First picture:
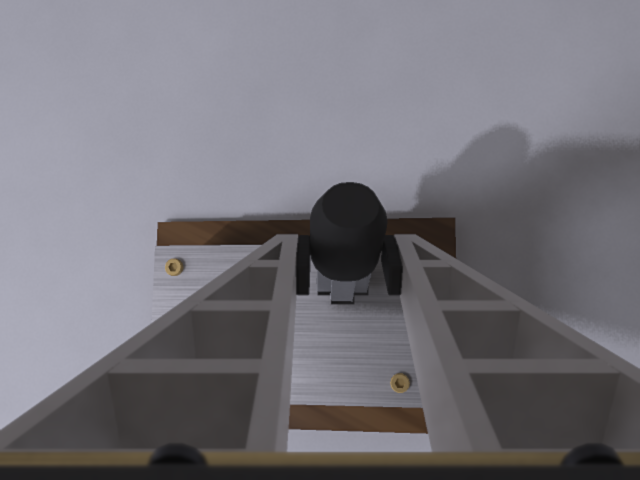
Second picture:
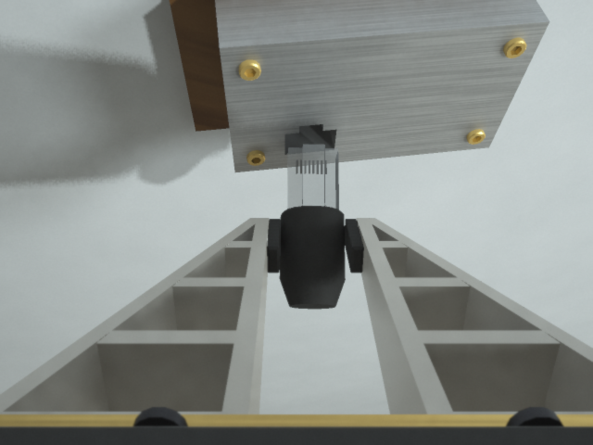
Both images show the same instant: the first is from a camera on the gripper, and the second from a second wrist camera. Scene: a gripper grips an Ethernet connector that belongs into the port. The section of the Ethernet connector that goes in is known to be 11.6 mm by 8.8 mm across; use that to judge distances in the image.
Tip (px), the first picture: [341, 279]
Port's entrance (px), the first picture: [342, 280]
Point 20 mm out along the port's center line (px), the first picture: [333, 273]
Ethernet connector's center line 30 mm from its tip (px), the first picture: [348, 220]
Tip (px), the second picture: [312, 153]
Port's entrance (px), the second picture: [310, 142]
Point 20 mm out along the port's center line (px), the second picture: [324, 210]
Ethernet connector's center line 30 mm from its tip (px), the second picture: [312, 278]
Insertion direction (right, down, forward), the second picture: [-0.13, -0.83, 0.54]
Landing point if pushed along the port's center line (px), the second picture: [310, 142]
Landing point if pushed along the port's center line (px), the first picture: [342, 280]
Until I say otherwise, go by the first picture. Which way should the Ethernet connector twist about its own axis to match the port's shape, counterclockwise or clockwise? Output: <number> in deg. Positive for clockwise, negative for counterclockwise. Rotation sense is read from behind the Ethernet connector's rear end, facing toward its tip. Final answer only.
0
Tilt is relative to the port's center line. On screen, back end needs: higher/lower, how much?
Lower, 18°
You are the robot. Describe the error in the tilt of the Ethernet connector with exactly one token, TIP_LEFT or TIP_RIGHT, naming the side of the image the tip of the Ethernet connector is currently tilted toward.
TIP_LEFT
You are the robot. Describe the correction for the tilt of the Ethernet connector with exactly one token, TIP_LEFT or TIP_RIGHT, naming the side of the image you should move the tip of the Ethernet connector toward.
TIP_RIGHT
